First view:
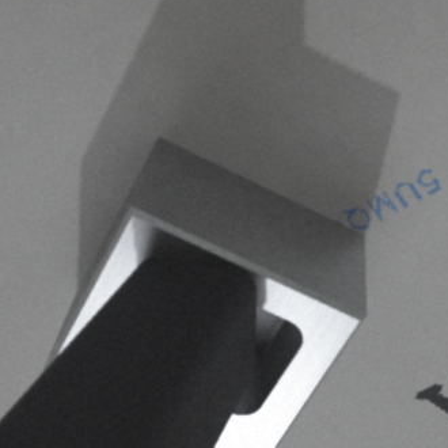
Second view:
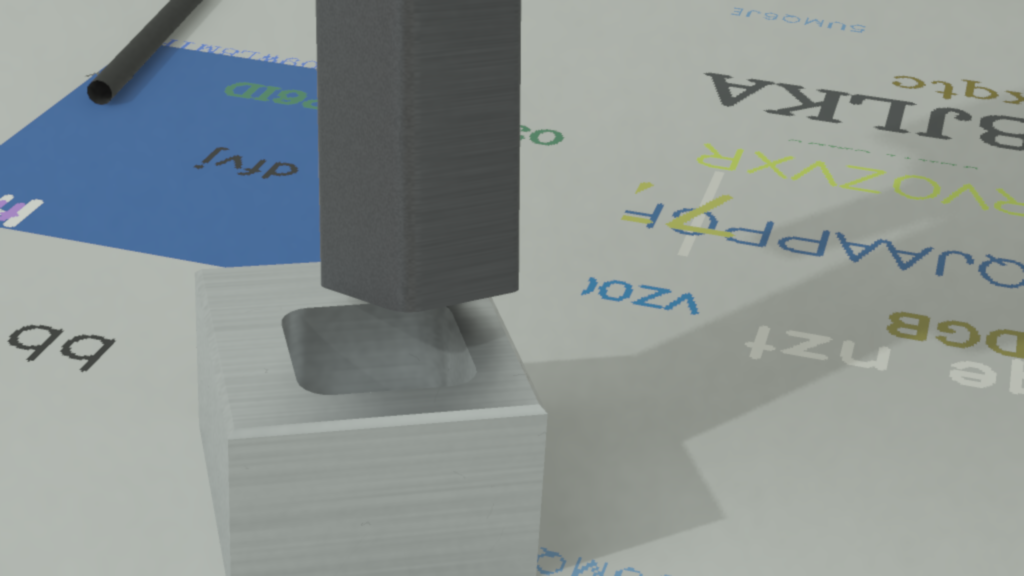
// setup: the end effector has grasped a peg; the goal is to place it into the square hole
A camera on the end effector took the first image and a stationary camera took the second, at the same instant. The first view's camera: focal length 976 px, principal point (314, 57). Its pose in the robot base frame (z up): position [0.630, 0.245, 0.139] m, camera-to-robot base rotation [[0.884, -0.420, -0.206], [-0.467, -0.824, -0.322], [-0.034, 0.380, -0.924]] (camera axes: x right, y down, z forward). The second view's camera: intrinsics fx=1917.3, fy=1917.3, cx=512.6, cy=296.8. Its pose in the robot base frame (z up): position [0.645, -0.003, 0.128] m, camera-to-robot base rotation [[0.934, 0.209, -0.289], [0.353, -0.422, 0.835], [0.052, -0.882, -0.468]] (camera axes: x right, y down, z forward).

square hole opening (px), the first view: (221, 351)
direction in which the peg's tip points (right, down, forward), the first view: [0.24, -0.25, 0.94]
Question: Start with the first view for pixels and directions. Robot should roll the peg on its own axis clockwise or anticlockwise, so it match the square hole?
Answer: clockwise
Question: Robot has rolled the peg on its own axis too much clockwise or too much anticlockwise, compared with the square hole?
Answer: anticlockwise
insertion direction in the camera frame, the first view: [0.03, -0.38, 0.92]
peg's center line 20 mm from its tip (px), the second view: (418, 113)
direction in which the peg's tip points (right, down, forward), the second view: [-0.01, 0.97, 0.25]
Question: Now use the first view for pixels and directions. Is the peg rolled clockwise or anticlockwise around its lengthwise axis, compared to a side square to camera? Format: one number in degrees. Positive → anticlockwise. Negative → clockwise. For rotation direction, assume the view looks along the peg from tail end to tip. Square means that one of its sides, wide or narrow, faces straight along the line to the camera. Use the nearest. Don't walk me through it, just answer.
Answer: 29.7
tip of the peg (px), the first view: (196, 320)
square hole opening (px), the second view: (377, 345)
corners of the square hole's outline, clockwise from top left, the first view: (190, 275), (312, 331), (251, 423), (134, 371)
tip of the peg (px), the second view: (419, 286)
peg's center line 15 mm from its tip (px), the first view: (155, 380)
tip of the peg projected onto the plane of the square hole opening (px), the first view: (200, 304)
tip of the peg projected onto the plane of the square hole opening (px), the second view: (418, 314)
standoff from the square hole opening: 3.6 mm
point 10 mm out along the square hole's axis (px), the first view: (213, 399)
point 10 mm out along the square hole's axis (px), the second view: (378, 266)
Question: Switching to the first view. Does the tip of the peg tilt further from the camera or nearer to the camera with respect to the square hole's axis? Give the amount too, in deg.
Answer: 4.5° further
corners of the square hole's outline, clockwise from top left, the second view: (277, 309), (445, 298), (482, 383), (301, 397)
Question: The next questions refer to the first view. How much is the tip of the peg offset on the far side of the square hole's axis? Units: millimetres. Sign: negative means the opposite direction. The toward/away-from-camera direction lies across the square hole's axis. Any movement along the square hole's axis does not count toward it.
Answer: -7.6
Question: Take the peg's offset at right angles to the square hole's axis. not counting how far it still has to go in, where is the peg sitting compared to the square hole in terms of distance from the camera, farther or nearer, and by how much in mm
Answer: nearer, 7.6 mm
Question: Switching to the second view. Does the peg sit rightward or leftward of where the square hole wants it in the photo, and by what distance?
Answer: Rightward, 4.6 mm
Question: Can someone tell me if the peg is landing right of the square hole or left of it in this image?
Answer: It's landing right of it.
